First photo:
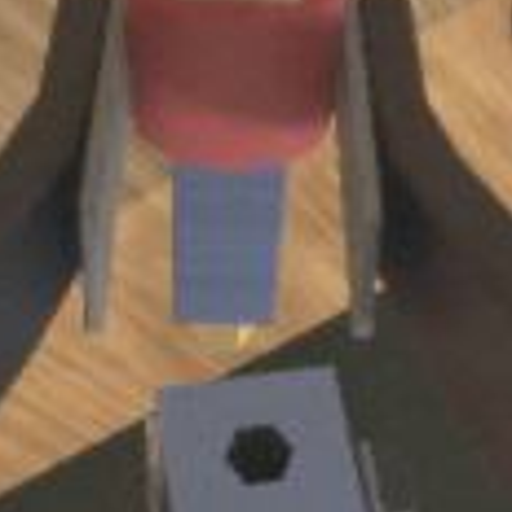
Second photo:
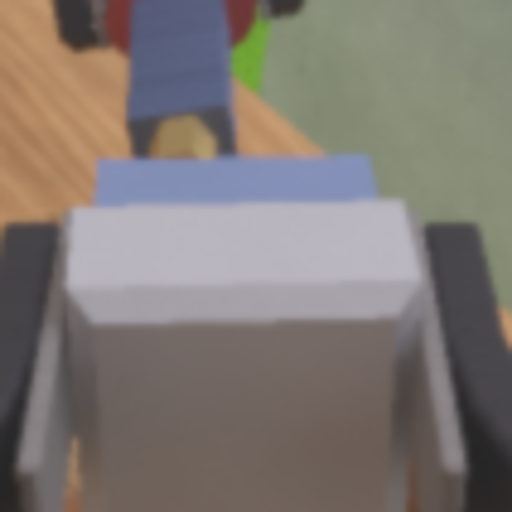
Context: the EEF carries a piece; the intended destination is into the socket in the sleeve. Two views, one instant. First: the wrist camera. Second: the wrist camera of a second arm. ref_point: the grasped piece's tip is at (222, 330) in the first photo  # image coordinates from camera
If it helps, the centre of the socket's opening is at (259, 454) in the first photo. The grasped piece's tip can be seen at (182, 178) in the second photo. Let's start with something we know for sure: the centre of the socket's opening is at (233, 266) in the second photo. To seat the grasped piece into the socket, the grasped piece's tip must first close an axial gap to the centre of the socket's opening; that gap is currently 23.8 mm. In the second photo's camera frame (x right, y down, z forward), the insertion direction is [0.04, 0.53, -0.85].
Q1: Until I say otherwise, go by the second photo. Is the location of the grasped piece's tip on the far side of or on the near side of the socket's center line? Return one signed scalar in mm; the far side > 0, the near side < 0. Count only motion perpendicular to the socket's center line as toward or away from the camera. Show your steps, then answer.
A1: The second photo: tip at (182, 178), socket at (233, 266)
The first photo: tip at (222, 330), socket at (259, 454)
Let g be the gap along the axis, d the offset away from the second photo's camera, and s the offset to the right in the second photo
s ≈ -4.4 mm
In the second photo it looks 9.3 mm out along the axis: 0.53 g - 0.85 d - 0.02 s = 9.3
In the first photo it looks 13.2 mm out along the axis: 0.44 g + 0.88 d + 0.17 s = 13.2
Solving: g = 23.8 mm, d = 4.0 mm
Answer: 4.0
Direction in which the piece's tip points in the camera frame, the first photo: [-0.03, 0.66, 0.75]
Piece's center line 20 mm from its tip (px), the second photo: (181, 90)
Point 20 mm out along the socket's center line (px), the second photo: (225, 158)
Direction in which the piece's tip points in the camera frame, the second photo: [0.04, 0.54, -0.84]
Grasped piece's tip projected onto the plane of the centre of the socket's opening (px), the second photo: (185, 307)
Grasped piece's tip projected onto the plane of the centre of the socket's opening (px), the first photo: (220, 427)
